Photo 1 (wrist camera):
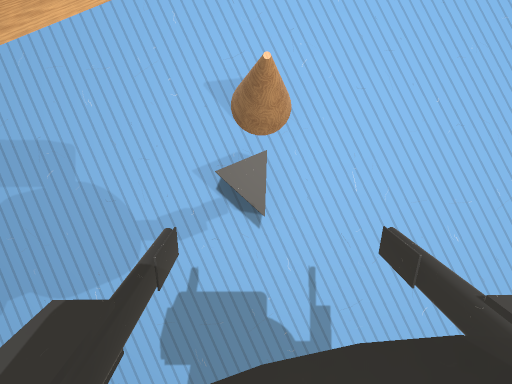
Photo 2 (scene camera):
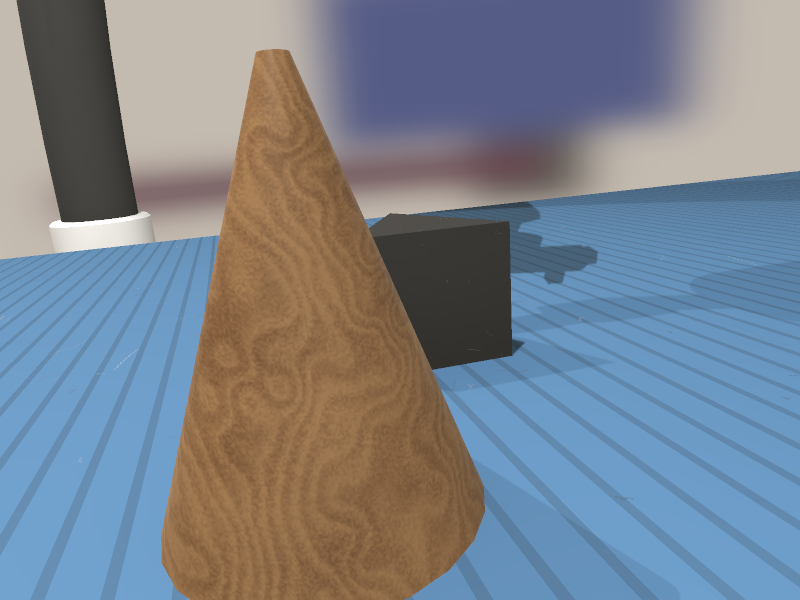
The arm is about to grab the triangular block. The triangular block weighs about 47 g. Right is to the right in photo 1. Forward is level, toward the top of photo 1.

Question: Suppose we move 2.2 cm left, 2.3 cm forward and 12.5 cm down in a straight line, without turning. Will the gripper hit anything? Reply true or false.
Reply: false
